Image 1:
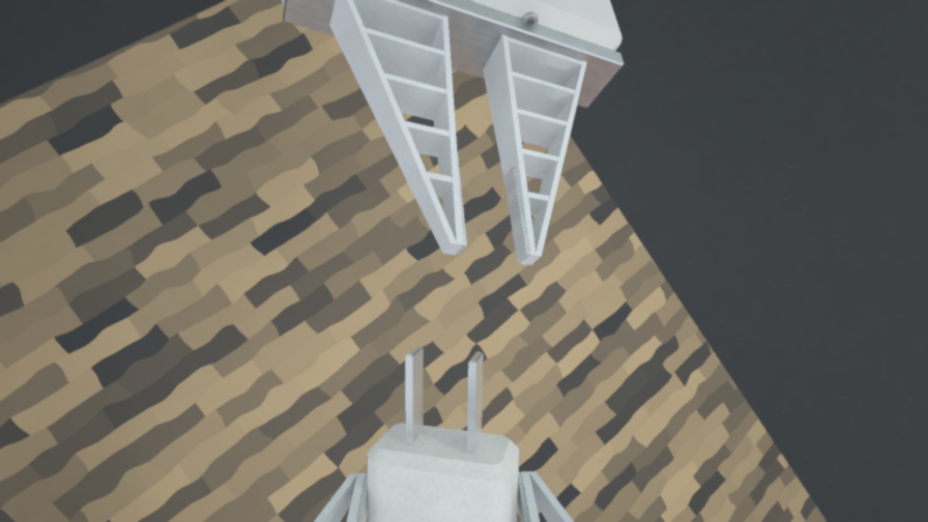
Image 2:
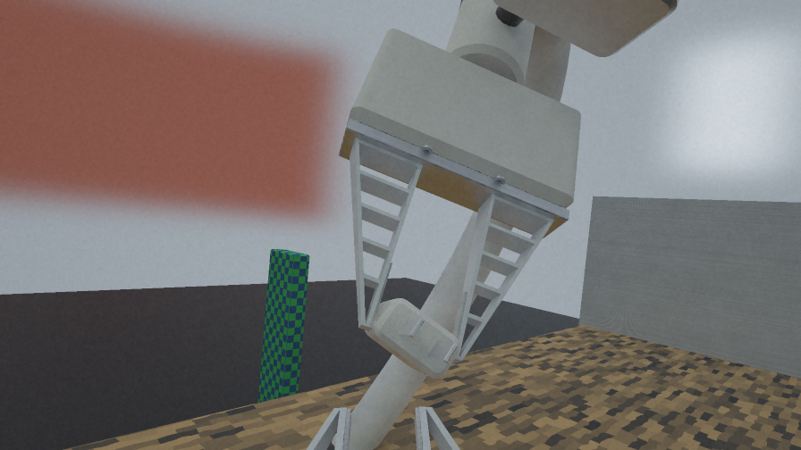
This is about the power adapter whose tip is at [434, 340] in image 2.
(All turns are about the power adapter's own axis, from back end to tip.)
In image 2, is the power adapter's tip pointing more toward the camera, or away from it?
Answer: toward
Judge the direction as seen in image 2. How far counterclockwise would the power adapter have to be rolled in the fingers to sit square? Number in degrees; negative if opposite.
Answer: 16
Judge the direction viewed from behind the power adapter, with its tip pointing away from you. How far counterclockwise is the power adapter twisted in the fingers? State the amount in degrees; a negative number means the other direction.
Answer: 16
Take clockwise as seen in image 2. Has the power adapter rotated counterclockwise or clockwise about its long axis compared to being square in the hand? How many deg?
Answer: 16° clockwise
